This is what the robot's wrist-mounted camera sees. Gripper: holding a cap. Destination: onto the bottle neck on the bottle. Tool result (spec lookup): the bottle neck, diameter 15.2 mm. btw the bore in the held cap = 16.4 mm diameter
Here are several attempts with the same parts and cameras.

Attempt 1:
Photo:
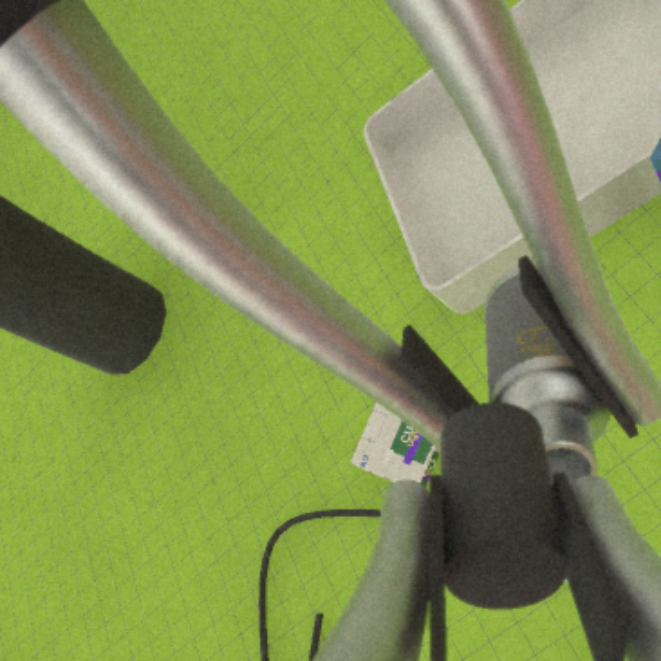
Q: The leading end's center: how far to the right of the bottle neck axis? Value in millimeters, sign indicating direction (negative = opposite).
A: -12

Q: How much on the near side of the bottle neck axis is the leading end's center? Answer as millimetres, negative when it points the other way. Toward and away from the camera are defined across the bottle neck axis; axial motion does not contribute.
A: 11

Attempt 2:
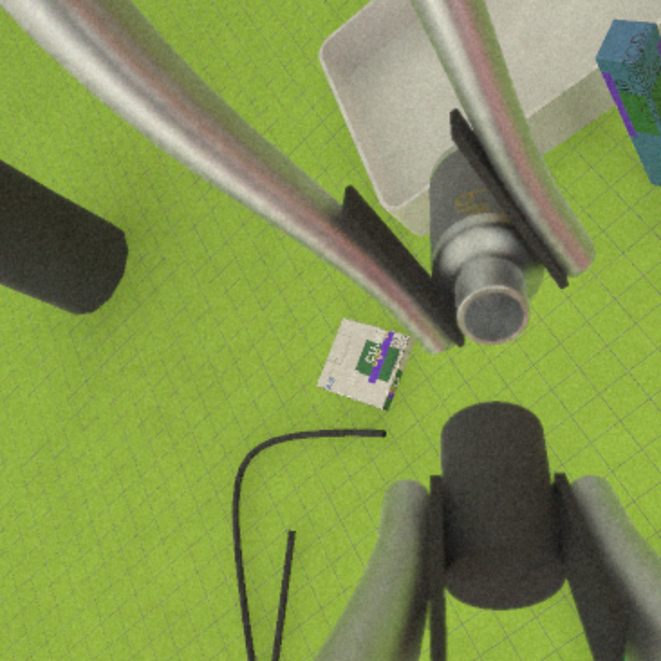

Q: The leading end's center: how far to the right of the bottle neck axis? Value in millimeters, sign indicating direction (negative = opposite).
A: -3

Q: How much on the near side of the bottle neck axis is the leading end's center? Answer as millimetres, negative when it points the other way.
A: -6

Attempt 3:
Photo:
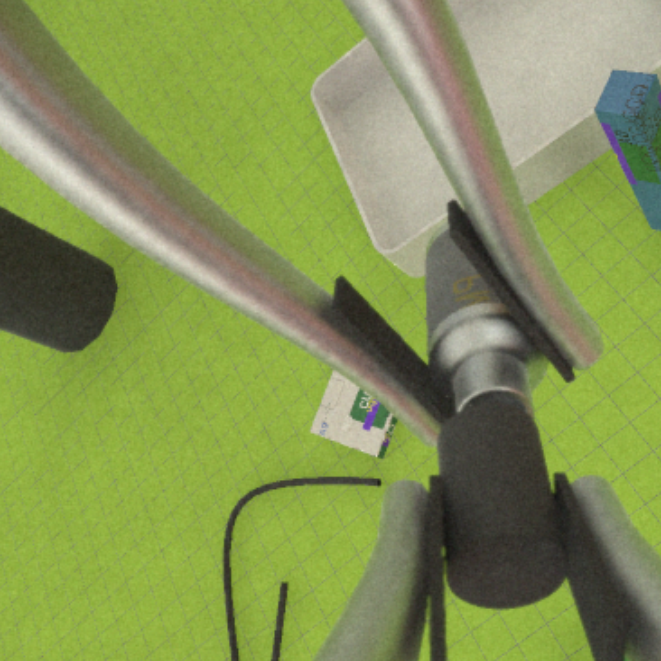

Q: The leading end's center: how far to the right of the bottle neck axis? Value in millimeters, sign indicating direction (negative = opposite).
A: -2

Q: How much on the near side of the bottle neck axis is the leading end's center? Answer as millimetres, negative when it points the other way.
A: 1

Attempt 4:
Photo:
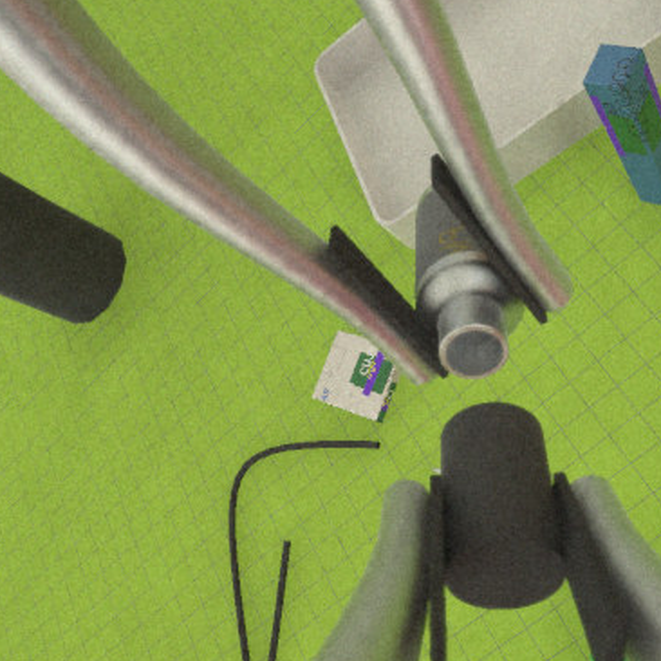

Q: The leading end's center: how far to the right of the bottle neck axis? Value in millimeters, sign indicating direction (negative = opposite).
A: 2

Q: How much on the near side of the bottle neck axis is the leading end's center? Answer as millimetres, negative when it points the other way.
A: 2

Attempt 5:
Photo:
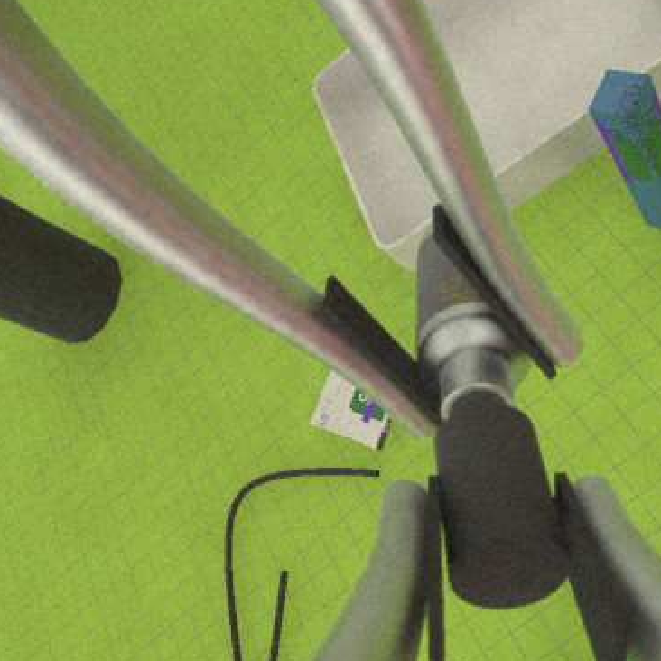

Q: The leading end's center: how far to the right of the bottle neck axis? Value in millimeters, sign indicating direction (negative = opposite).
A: 1

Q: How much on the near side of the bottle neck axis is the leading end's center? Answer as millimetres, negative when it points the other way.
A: 4

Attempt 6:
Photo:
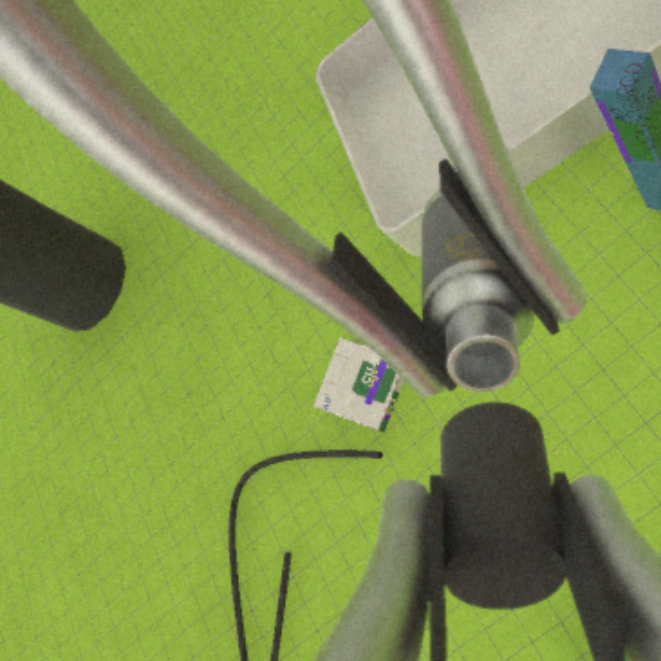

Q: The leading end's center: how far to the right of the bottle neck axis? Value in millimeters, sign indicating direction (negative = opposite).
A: 0

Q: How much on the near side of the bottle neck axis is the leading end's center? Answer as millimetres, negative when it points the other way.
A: 0

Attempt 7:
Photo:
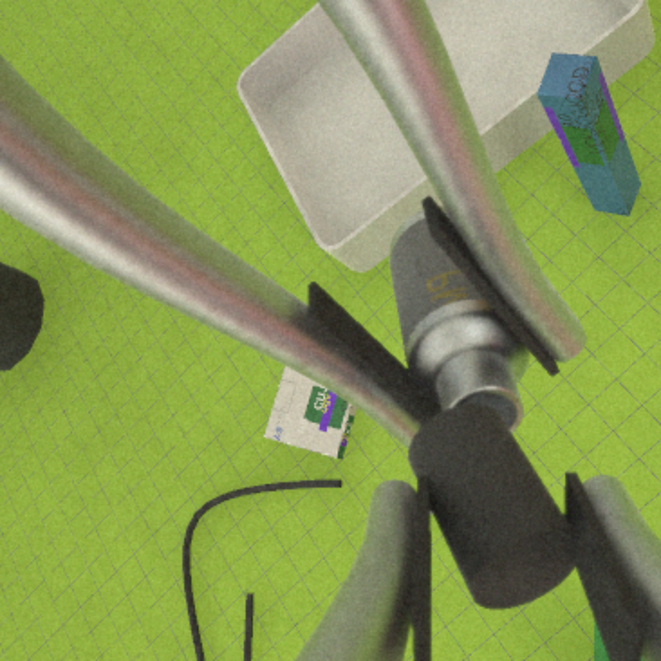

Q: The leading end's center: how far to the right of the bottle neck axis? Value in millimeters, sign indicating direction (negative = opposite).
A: -6

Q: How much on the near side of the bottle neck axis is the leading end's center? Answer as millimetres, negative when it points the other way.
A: 0

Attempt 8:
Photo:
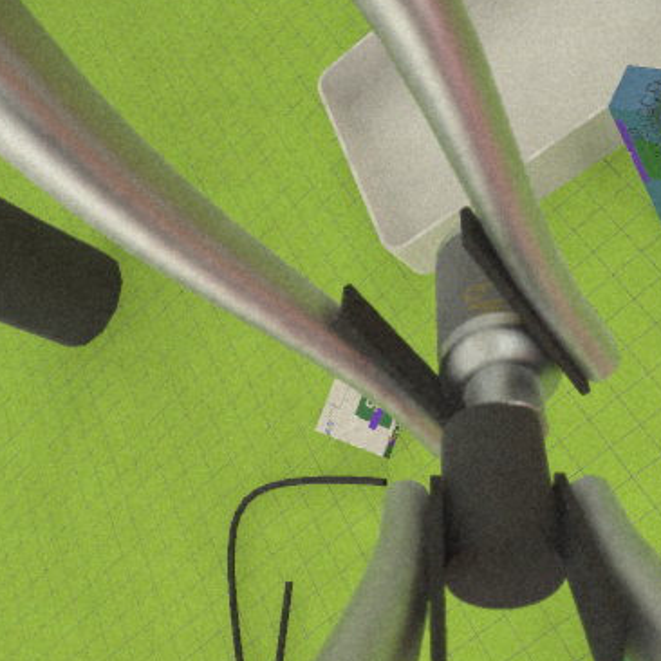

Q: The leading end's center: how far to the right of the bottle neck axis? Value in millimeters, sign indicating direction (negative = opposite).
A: -3
